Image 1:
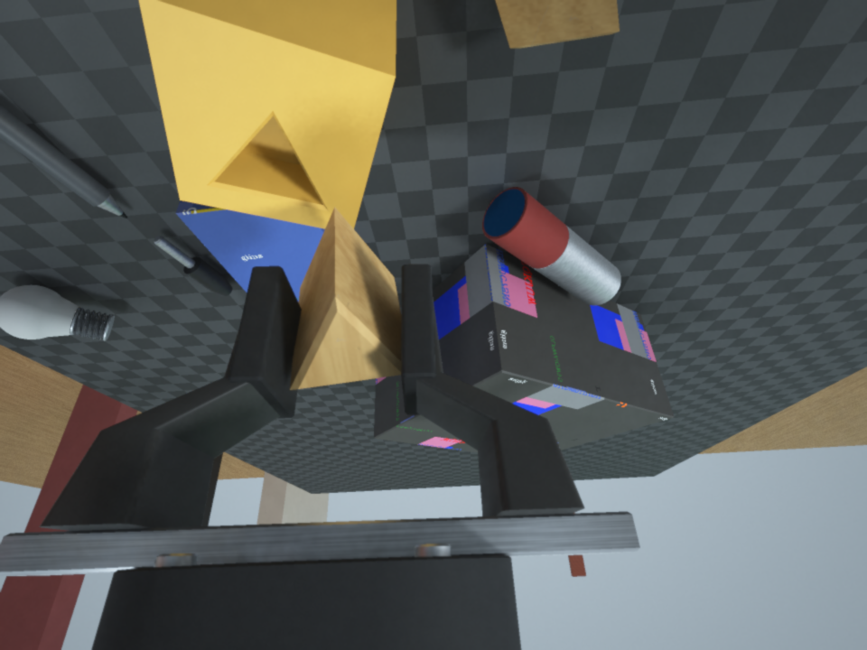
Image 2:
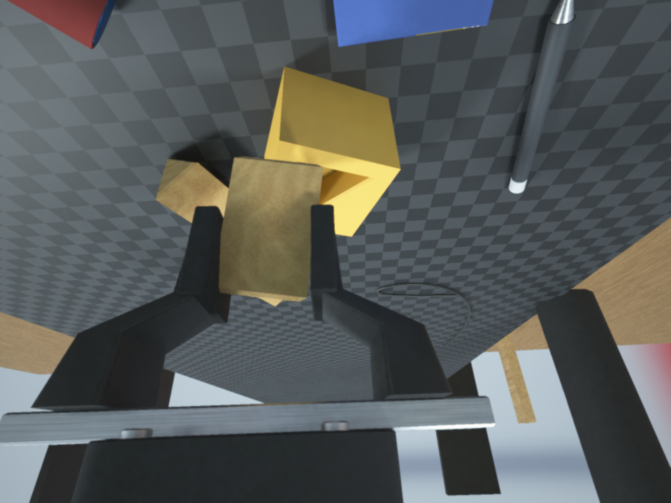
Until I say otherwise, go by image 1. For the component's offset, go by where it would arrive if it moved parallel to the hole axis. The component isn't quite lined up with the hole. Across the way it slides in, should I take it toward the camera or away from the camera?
toward
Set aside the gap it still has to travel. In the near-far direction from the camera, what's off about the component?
It's too far from the camera.
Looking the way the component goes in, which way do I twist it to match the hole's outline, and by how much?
Clockwise, 18°
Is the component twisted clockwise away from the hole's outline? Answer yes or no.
No
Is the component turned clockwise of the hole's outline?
No.
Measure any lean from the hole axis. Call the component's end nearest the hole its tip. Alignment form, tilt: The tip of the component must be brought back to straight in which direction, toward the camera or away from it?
The tip must be brought back 21° toward the camera.
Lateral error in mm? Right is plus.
20 mm
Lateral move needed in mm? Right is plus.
-20 mm
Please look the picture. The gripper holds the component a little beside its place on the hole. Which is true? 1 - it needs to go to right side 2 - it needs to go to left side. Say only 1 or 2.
2
